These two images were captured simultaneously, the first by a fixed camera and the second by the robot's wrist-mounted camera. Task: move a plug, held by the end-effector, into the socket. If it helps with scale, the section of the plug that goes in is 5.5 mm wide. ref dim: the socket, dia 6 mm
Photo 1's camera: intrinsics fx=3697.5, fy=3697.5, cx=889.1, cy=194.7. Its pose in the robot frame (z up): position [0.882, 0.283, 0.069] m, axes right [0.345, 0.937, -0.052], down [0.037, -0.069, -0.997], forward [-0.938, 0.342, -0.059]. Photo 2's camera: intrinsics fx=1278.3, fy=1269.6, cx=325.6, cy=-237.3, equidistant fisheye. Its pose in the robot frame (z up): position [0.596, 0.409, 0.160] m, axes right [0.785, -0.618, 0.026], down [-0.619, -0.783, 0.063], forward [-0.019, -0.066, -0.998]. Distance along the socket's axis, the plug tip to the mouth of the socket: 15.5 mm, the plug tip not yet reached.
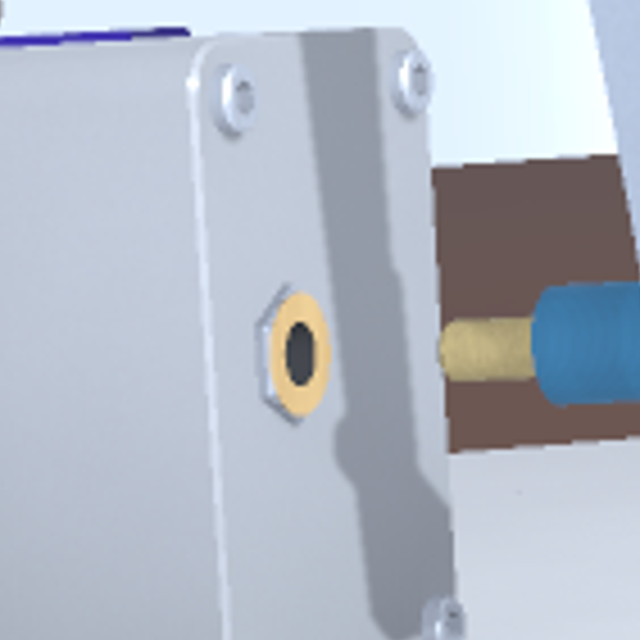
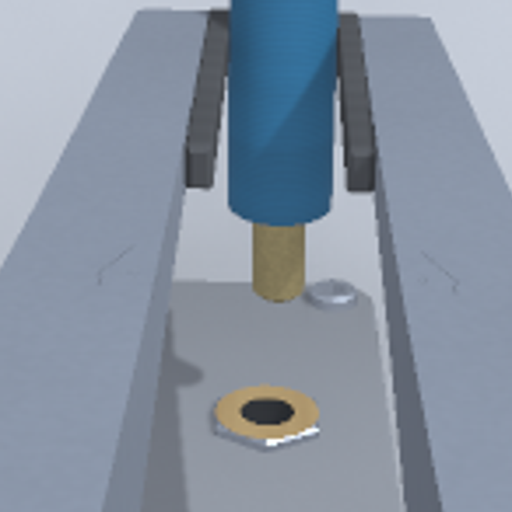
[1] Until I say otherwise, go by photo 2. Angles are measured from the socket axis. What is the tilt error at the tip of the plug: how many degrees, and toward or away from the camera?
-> 2.1° away from the camera

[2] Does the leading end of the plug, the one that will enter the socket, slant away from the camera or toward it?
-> away

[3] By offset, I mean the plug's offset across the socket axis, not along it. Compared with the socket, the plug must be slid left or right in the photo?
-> Left

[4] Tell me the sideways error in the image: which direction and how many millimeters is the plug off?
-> Right, 1 mm

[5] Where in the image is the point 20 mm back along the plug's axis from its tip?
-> (281, 124)

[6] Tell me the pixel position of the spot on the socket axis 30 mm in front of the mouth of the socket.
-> (271, 170)

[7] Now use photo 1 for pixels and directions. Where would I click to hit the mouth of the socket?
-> (300, 354)

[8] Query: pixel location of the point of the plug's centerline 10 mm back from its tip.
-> (547, 346)

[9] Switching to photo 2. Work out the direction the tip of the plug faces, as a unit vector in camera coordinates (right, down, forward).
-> [-0.03, 0.99, 0.10]

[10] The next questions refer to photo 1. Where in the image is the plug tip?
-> (446, 351)

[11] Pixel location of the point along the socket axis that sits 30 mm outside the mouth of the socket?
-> (597, 349)

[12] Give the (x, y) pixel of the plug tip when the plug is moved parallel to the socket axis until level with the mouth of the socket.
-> (295, 354)

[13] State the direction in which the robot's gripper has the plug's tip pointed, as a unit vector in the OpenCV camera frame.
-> [-0.94, 0.07, 0.34]

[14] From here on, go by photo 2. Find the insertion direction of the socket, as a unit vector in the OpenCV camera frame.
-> [-0.03, 1.00, 0.06]

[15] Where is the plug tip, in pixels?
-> (278, 293)

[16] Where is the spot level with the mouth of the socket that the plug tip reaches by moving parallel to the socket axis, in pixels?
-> (275, 412)

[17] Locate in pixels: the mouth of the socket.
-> (267, 411)
